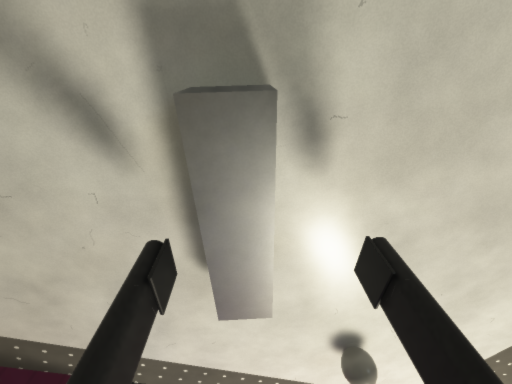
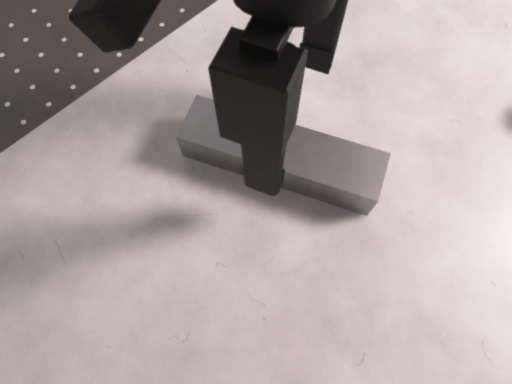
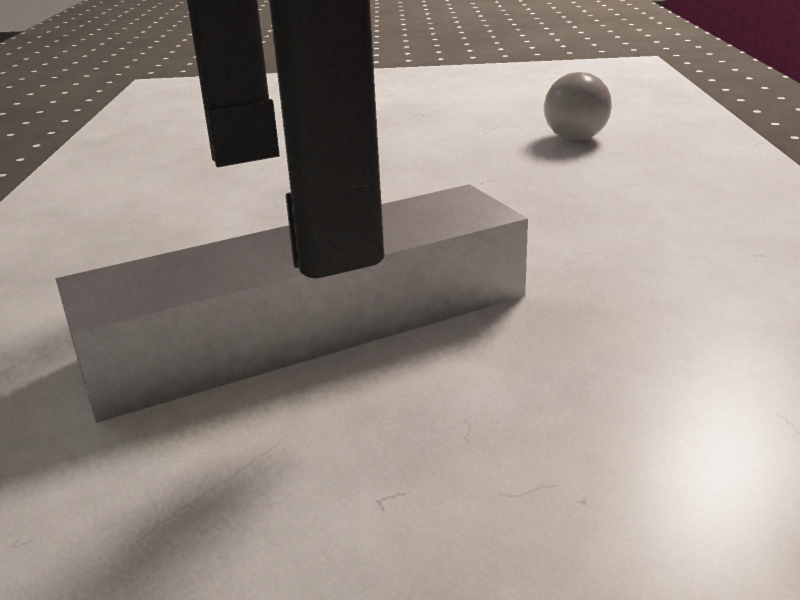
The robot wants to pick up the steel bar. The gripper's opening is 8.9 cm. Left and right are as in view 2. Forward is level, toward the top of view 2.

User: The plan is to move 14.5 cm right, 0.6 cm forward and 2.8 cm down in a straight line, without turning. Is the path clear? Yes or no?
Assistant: No
